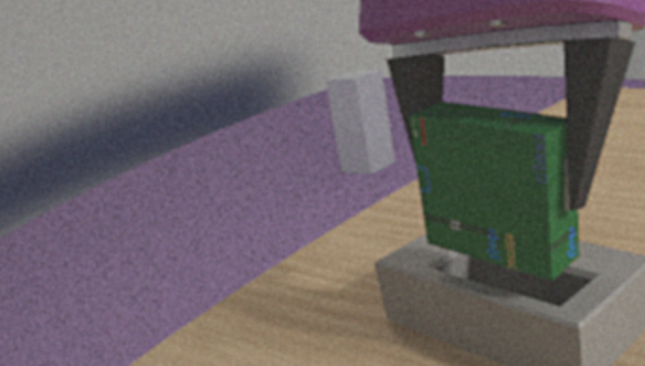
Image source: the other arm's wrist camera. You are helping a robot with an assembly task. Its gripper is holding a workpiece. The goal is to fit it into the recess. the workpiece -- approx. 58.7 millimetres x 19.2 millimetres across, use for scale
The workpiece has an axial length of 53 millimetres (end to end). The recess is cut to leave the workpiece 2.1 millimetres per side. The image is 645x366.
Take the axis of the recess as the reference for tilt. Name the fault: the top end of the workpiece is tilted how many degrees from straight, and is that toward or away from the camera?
3 degrees toward the camera
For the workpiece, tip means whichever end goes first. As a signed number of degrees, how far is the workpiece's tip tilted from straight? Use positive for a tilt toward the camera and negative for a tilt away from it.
-3°
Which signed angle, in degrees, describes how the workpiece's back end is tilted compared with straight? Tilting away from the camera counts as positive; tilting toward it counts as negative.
-3°
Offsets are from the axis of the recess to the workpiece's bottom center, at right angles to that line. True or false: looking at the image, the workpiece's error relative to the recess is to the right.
False
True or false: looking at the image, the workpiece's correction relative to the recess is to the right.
True
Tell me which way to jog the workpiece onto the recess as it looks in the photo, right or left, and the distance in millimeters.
Right, 2.6 millimeters
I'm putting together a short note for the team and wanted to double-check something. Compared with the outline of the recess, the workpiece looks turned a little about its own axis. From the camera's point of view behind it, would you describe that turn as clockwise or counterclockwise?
Counterclockwise
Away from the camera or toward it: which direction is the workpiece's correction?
Away from the camera.
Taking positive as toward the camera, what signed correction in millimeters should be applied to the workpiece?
-2.9 mm
